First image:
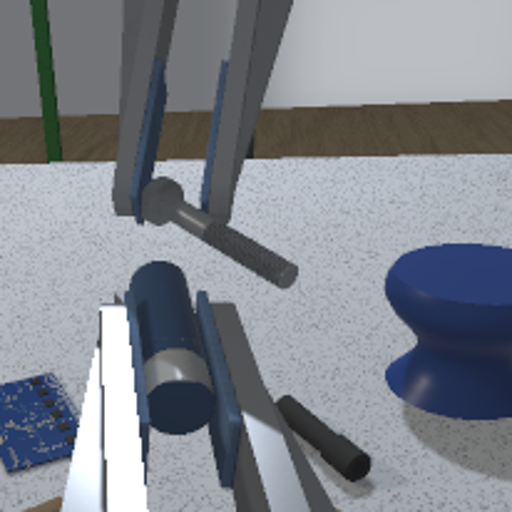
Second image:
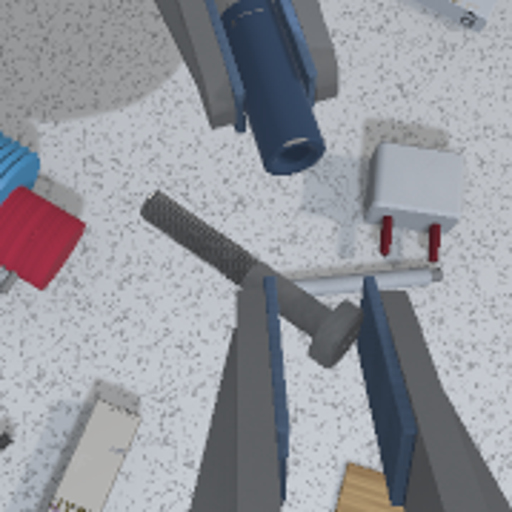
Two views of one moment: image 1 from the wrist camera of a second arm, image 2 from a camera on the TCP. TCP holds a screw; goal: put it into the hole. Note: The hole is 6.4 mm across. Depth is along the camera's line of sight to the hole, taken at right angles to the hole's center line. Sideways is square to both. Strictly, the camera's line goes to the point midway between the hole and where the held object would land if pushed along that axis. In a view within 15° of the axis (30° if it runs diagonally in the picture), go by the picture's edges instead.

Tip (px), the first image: (289, 277)
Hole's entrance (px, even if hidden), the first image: (158, 285)
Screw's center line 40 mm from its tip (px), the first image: (164, 203)
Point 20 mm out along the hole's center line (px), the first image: (150, 241)
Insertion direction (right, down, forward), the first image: [0.02, 0.57, -0.82]
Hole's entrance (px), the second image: (295, 159)
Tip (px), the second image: (150, 203)
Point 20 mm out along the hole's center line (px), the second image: (328, 256)
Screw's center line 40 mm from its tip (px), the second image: (330, 330)
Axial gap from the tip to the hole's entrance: 1.7 mm
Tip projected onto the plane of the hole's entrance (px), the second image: (148, 195)
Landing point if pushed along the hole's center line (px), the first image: (291, 281)
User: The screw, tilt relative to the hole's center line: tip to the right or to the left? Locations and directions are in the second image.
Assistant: Left
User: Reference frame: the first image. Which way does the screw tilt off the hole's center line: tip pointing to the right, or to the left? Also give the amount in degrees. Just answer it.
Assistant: Right, 31°
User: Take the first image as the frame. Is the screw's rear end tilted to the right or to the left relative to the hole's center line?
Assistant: Left
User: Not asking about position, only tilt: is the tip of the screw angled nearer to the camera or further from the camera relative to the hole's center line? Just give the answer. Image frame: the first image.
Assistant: Further
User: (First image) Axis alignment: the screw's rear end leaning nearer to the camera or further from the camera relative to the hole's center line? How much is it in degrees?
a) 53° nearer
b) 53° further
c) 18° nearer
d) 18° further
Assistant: c
